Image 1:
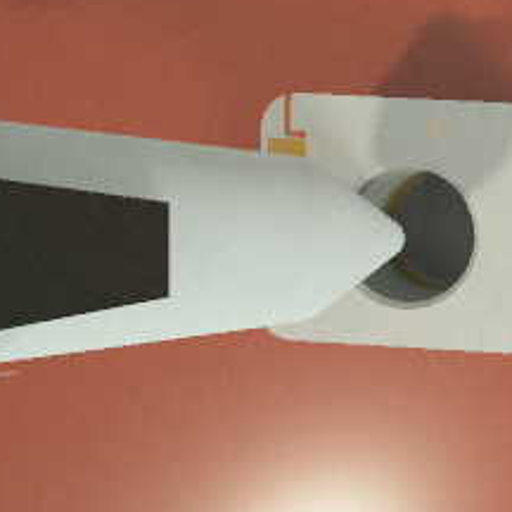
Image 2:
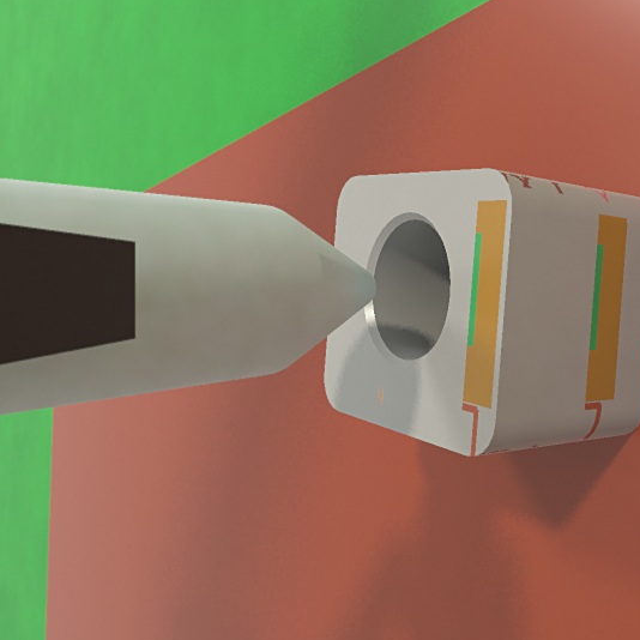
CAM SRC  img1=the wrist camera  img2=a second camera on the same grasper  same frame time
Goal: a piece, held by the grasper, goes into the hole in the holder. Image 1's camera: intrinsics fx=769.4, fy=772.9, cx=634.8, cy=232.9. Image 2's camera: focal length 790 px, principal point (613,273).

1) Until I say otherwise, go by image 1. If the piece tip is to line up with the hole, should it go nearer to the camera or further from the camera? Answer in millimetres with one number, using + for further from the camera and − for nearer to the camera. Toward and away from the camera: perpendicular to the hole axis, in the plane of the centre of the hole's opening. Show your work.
Image 1: tip at (389,238), hole at (406,235)
Image 2: tip at (361,287), hole at (404,289)
Let g be the gap along the axis, d the offset away from image 1's camera, and s the offset downward in image 1
s ≈ 0.0 mm
In image 1 it looks 2.8 mm out along the axis: 0.33 g + 0.94 d = 2.8
In image 2 it looks 7.2 mm out along the axis: 0.84 g - 0.53 d + 0.09 s = 7.2
Solving: g = 8.6 mm, d = 0.0 mm
So: 0.0
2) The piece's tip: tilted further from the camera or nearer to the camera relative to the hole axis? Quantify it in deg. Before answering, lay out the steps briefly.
If it were straight, the piece would be seen about 21° from end-on
It's seen about 40° from end-on
Its back end leans 40 - 21 = 19° further from the camera, so its tip points nearer to the camera
So: 19° nearer
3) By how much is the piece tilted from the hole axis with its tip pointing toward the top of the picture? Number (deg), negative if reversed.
-6
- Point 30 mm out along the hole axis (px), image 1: (338,246)
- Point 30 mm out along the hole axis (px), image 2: (234,281)
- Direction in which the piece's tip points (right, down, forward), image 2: [0.38, 0.00, 0.92]
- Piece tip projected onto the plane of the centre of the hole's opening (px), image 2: (404,289)
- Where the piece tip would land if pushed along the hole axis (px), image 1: (406,235)
